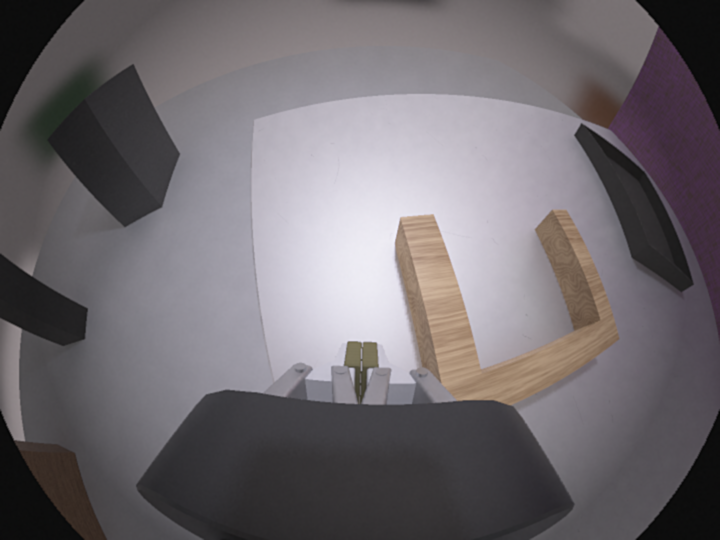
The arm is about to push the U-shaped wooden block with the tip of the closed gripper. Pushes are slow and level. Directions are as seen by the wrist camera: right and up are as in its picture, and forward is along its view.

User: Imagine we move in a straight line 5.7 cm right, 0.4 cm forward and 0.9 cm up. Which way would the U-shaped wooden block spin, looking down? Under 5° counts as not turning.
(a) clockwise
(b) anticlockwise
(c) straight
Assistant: c
